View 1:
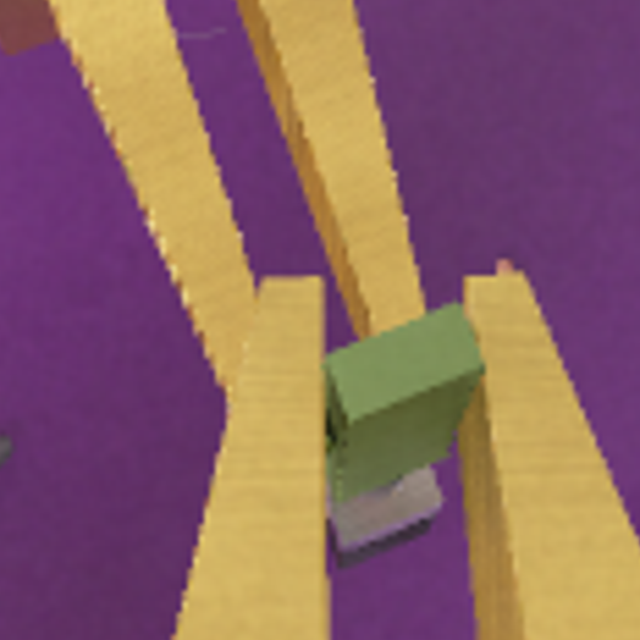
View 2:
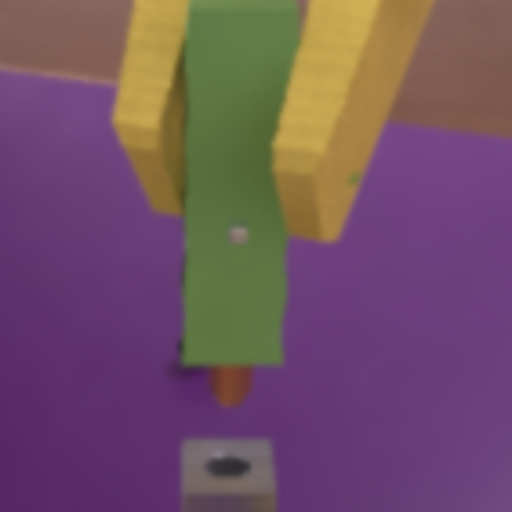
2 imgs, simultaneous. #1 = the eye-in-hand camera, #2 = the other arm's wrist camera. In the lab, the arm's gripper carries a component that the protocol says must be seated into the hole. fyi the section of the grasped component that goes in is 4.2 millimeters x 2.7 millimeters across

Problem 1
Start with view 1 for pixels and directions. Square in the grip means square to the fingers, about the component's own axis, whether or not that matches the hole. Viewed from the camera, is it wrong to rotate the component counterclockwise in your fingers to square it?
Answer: Yes

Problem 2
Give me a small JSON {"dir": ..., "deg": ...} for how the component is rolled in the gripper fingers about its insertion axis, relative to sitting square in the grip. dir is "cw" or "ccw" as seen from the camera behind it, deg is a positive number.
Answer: {"dir": "ccw", "deg": 20}
